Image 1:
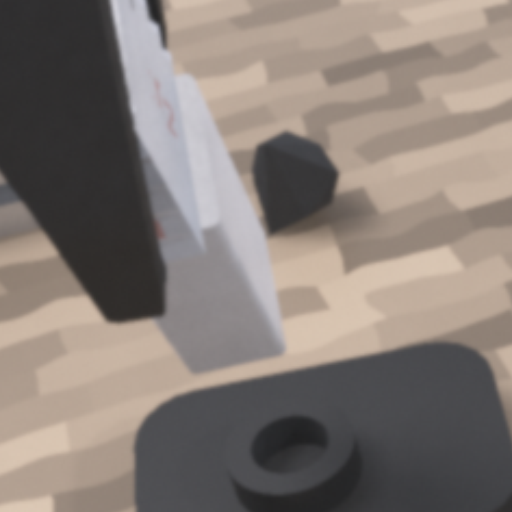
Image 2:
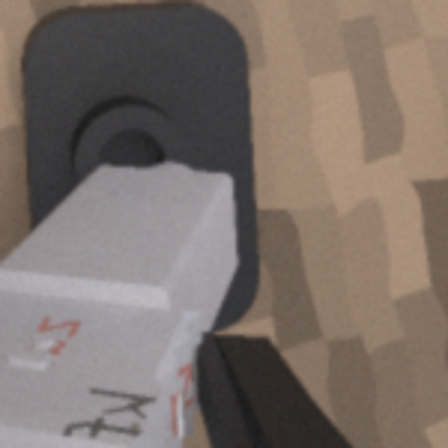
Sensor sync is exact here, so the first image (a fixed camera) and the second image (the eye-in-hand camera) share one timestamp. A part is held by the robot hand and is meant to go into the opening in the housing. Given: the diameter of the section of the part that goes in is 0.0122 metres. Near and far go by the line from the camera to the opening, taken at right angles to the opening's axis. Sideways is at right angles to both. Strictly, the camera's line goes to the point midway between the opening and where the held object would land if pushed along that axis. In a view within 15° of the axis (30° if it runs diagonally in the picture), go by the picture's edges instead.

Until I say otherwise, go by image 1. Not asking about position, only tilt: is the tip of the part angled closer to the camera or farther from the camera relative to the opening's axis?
farther
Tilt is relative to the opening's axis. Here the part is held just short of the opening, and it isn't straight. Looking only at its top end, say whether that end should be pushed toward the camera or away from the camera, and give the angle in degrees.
Away from the camera, 24.3°
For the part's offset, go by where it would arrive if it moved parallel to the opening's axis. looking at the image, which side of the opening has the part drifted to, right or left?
left
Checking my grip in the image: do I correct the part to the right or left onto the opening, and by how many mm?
Right, 1.9 mm
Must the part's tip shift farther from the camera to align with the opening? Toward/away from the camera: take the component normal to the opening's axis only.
no
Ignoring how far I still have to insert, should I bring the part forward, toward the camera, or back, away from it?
I should bring it forward.
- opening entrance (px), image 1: [289, 444]
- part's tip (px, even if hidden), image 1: [237, 318]
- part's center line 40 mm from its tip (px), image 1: [166, 194]
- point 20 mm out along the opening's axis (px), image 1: [263, 356]
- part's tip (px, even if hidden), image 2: [174, 202]
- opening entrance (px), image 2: [132, 163]
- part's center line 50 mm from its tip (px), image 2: [75, 347]
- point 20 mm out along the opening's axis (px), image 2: [154, 201]
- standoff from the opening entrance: 26.7 mm
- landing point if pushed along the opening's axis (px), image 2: [141, 150]
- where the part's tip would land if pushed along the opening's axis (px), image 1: [275, 438]
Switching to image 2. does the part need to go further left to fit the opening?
yes
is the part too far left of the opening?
no
